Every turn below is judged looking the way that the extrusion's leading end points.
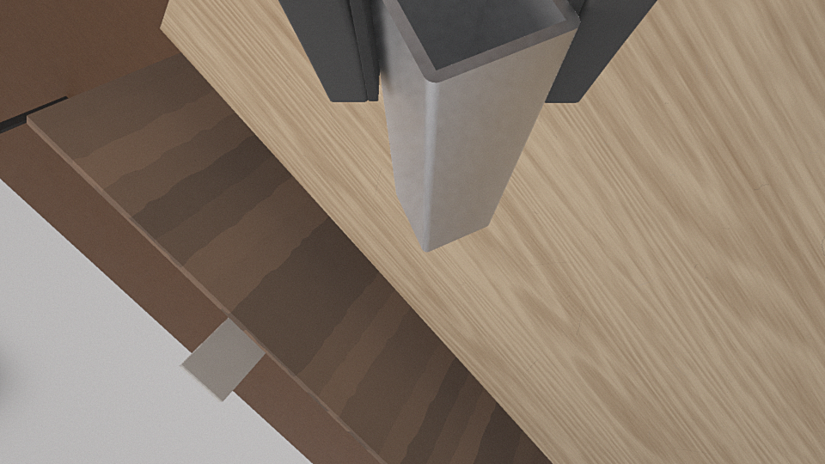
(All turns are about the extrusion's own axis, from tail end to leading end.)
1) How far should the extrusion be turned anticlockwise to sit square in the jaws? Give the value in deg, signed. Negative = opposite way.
-25
